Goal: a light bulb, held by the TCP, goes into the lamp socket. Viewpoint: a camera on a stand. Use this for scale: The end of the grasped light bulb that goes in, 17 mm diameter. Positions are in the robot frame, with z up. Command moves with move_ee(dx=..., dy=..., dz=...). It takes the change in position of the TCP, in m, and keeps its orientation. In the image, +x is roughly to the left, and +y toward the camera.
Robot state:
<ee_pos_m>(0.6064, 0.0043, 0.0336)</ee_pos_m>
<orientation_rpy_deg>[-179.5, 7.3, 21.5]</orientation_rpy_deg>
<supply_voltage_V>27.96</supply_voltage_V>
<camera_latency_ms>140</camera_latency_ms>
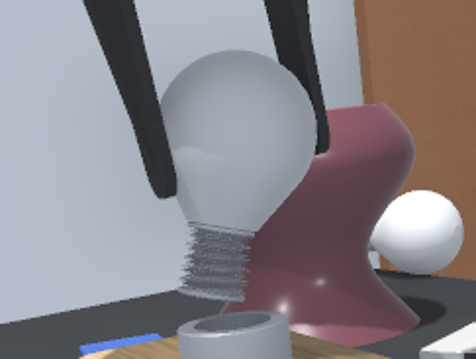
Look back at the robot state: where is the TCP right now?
(0.6064, 0.0043, 0.0336)
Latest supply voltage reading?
27.96 V
